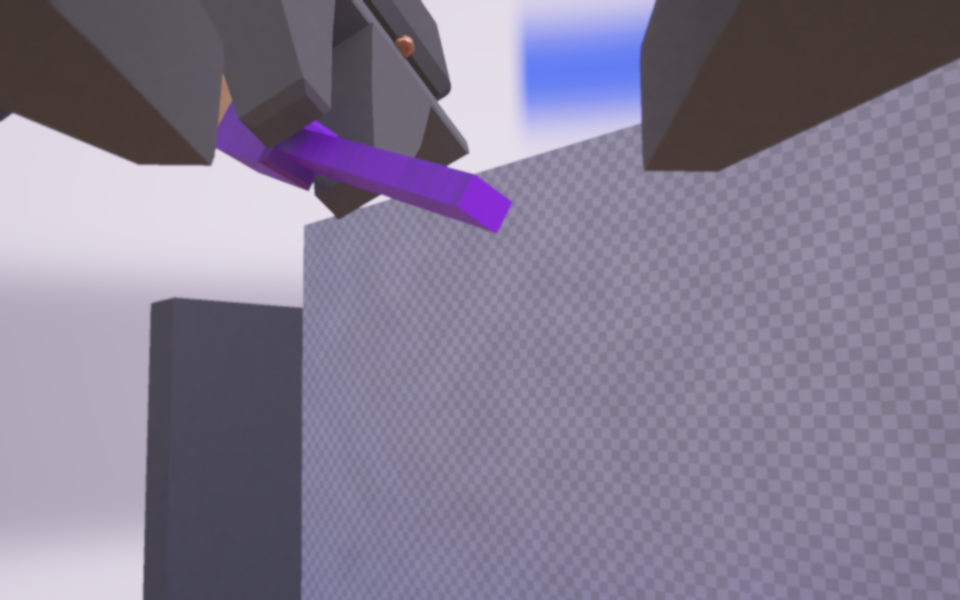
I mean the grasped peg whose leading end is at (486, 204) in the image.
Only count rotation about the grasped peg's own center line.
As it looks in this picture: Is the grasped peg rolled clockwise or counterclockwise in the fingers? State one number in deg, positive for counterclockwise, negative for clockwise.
13
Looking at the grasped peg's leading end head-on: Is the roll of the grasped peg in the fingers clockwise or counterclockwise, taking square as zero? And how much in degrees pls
Counterclockwise, 13°
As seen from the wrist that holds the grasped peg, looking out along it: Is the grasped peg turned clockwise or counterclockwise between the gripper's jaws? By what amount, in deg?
Clockwise, 13°
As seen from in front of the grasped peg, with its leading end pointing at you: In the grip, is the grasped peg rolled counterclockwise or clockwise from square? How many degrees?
Counterclockwise, 13°
